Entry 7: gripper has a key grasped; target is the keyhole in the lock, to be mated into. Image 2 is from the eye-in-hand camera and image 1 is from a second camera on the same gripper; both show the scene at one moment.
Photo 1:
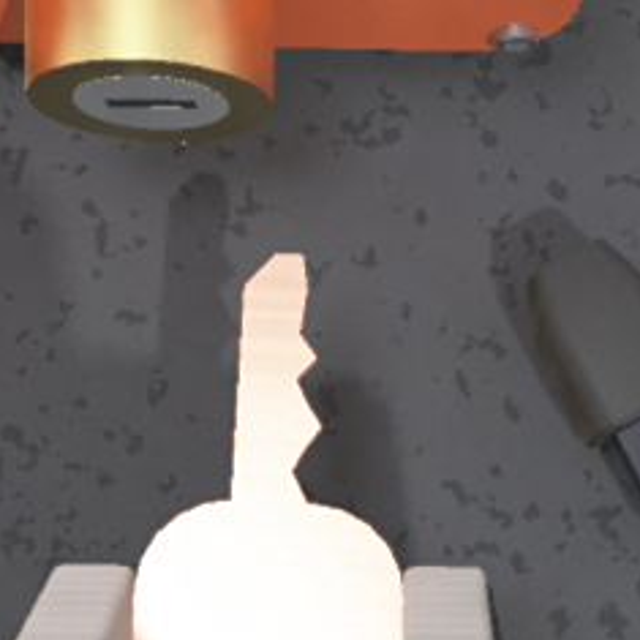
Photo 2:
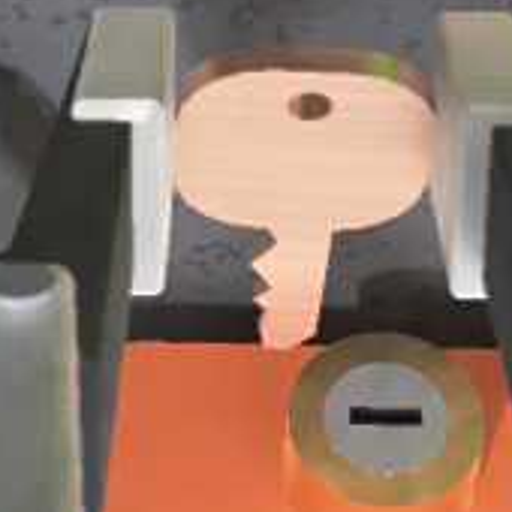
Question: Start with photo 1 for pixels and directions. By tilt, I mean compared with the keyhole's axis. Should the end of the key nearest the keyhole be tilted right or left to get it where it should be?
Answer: left
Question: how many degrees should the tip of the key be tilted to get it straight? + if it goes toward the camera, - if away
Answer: +3°
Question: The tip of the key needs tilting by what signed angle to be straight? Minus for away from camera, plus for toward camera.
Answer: +3°
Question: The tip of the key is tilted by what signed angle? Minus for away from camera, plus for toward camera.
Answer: -3°
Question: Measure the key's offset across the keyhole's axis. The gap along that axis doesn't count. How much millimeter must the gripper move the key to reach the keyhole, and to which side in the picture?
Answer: 12.3 mm to the left
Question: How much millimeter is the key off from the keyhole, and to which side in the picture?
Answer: 12.3 mm to the right
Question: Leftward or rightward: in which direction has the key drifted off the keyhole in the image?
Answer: Rightward
